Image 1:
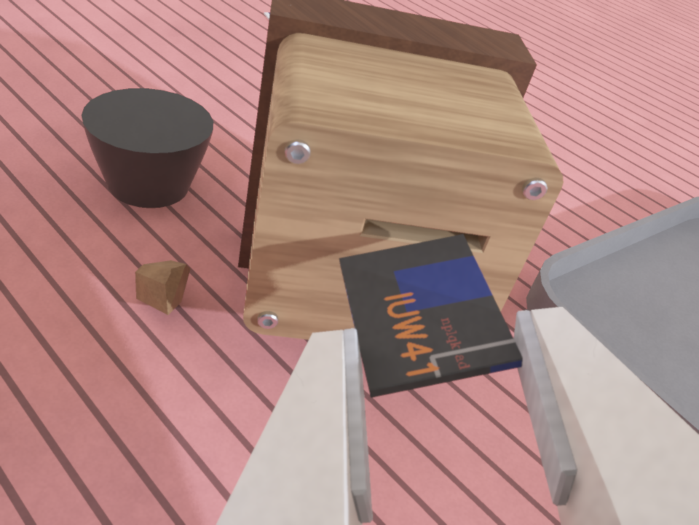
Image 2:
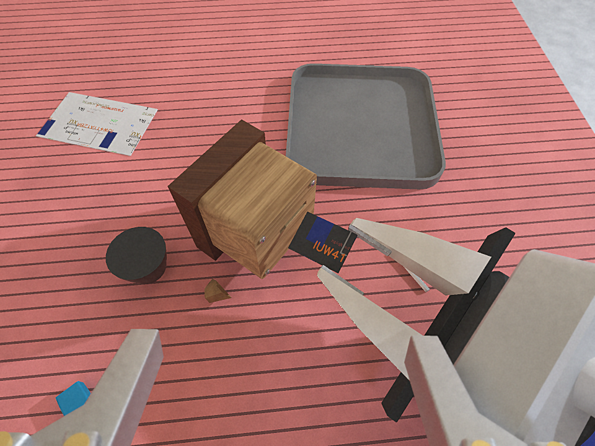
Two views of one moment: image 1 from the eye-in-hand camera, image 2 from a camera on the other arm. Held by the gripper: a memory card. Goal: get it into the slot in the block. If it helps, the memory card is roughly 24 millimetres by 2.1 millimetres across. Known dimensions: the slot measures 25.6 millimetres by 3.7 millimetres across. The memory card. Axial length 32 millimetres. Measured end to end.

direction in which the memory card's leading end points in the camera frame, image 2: [-0.87, -0.42, 0.28]
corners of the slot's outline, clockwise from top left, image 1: (365, 220), (488, 237), (482, 251), (361, 234)
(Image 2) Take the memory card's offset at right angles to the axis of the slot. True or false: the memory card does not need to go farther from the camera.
False
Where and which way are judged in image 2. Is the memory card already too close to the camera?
Yes
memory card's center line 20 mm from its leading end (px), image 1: (427, 323)
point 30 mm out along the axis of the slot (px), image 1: (447, 347)
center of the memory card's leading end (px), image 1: (401, 249)
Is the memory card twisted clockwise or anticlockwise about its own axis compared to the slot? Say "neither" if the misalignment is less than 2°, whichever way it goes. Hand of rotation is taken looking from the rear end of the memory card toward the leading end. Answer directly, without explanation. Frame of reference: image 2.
anticlockwise
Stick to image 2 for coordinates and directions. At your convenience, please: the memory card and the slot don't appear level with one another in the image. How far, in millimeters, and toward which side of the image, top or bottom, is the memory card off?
Toward the bottom, 5 mm
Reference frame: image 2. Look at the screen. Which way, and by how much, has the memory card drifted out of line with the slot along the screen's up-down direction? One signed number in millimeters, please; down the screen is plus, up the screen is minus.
+5 mm
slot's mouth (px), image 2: (293, 217)
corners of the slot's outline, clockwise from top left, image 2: (306, 200), (305, 204), (280, 233), (280, 230)
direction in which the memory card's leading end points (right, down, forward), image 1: [-0.16, -0.63, 0.76]
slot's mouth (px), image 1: (425, 236)
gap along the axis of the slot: 8 mm
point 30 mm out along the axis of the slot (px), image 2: (335, 243)
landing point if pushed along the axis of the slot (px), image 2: (286, 222)
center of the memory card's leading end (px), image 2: (297, 229)
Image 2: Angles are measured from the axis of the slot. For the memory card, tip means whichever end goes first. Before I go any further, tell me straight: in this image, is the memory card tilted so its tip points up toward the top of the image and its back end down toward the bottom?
No
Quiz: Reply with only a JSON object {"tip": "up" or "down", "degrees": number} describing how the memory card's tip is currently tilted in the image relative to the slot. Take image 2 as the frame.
{"tip": "down", "degrees": 7}
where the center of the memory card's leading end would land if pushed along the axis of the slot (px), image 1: (397, 223)
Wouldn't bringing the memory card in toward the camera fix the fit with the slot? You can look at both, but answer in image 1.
No
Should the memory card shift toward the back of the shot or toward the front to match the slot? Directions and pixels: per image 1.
Toward the back
